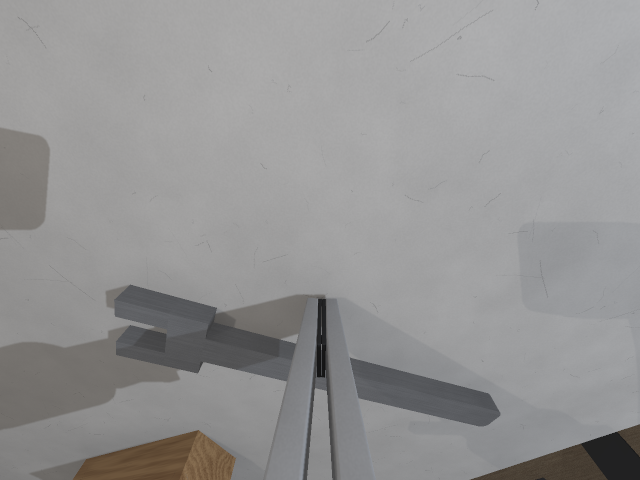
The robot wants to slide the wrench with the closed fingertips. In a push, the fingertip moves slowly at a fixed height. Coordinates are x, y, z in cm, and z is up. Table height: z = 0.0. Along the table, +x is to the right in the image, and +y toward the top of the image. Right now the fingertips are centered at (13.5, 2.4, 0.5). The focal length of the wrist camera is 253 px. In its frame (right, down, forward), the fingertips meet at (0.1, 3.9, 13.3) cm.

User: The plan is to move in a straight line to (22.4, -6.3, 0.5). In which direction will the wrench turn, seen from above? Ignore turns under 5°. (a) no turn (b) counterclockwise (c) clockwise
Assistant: c

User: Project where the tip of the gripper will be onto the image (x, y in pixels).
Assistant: (450, 410)

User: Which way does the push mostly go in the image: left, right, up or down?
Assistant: right

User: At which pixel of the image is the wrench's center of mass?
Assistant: (309, 367)

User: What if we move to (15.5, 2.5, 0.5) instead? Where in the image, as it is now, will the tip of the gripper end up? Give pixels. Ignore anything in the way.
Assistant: (360, 314)

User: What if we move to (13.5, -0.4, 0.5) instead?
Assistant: (321, 350)
